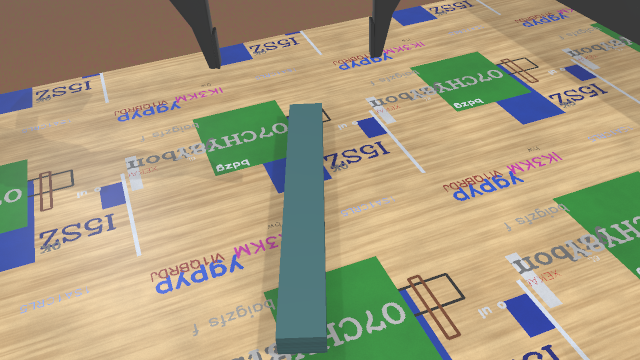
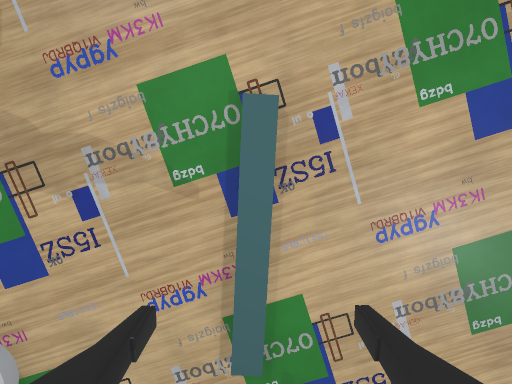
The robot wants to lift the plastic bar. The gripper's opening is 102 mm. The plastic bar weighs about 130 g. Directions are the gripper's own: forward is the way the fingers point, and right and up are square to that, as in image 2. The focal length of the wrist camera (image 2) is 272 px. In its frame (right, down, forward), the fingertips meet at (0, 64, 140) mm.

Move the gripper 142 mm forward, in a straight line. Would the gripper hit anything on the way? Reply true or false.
true

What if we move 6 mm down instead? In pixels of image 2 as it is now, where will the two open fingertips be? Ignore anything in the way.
(157, 326) and (353, 326)

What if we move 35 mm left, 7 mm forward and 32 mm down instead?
(101, 360) and (284, 360)

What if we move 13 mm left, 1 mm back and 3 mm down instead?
(130, 322) and (328, 321)

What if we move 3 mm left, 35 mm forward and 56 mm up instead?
(168, 197) and (333, 196)

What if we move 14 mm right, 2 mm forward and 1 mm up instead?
(185, 311) and (379, 310)

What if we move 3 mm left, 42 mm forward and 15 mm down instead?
(175, 299) and (326, 298)

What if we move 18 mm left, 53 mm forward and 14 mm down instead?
(159, 289) and (302, 288)

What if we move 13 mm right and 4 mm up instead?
(181, 308) and (380, 307)
